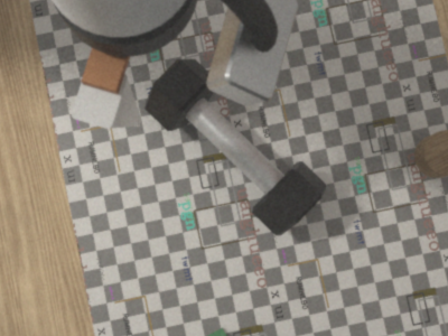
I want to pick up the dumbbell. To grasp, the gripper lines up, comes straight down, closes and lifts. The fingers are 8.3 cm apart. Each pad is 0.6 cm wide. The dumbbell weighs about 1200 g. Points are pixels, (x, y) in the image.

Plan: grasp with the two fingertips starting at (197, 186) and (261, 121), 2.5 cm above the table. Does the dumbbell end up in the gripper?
Yes
